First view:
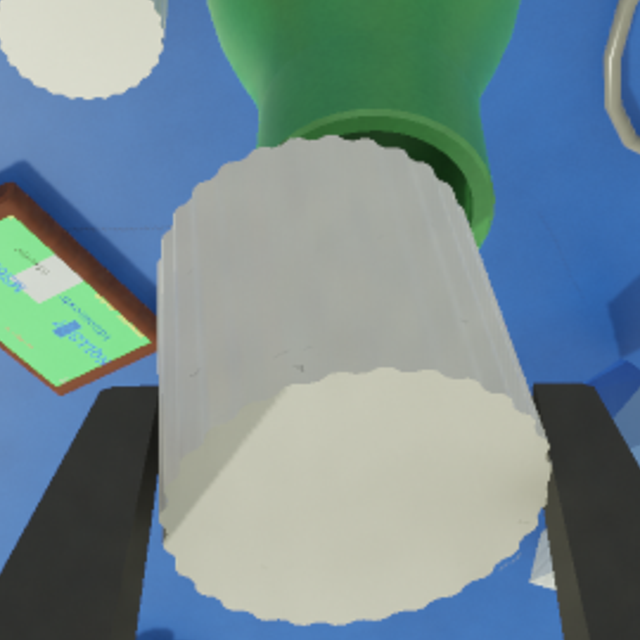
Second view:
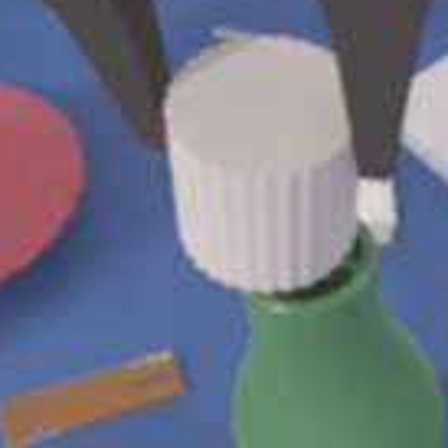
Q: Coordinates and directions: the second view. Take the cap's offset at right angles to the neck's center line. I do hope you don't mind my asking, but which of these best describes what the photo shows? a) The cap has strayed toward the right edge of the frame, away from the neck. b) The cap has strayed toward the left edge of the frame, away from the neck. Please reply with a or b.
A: b
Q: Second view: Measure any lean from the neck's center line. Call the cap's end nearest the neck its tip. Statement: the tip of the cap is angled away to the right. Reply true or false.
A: false
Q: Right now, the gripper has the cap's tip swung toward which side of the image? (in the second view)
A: Left
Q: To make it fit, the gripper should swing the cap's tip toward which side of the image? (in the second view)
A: Right
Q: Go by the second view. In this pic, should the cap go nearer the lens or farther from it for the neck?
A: Nearer
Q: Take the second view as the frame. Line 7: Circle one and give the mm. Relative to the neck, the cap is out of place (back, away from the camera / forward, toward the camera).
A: Back, away from the camera, 3 mm
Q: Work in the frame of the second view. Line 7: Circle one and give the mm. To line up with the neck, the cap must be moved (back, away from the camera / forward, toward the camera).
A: Forward, toward the camera, 3 mm
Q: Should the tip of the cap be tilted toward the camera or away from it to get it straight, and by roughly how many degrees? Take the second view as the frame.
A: Toward the camera, 3°
